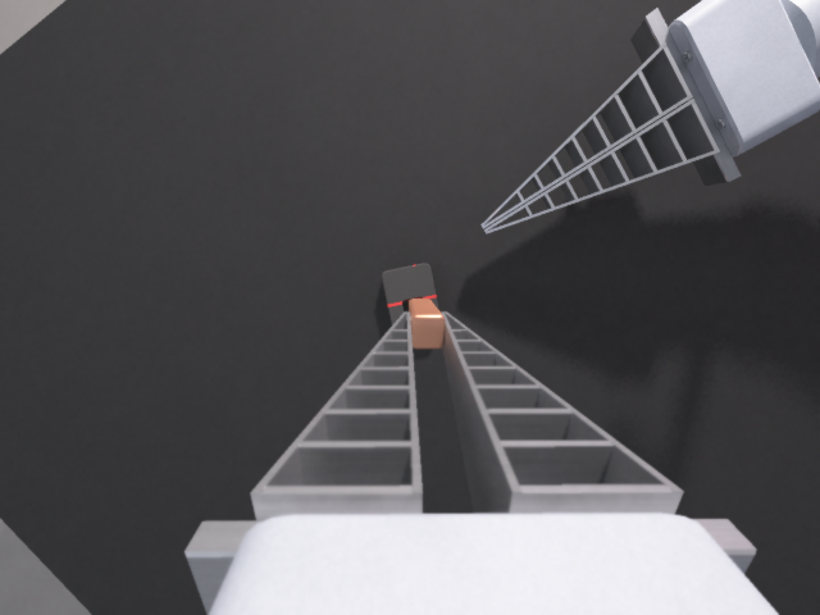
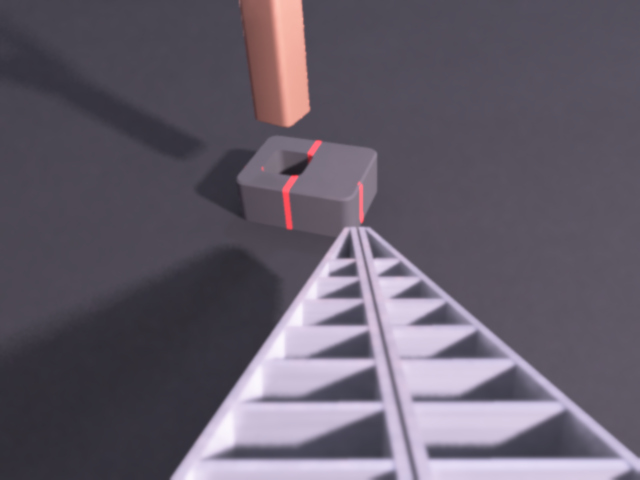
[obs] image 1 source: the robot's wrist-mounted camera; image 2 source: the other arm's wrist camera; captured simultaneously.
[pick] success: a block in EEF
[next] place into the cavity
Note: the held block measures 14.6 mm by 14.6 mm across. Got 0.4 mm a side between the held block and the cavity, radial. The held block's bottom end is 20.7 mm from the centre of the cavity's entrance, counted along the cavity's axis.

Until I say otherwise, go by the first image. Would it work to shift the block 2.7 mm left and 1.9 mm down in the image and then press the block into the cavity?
Not yet. Roll the block 11.3 degrees counterclockwise, as seen from its tail end. Then make that move, and guide it straight in.
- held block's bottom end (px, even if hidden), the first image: [420, 310]
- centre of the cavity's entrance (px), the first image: [414, 309]
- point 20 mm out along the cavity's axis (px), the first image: [415, 313]
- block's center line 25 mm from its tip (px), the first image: [422, 316]
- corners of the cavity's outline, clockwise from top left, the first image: [401, 300], [423, 295], [427, 317], [405, 322]
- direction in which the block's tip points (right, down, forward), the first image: [0.00, -0.16, 0.99]
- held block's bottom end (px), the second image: [282, 115]
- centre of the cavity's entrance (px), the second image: [287, 162]
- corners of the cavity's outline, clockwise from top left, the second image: [276, 149], [315, 154], [299, 177], [259, 171]
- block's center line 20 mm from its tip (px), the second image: [276, 58]
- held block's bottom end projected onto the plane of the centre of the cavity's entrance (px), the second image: [288, 167]
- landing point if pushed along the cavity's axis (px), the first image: [418, 306]
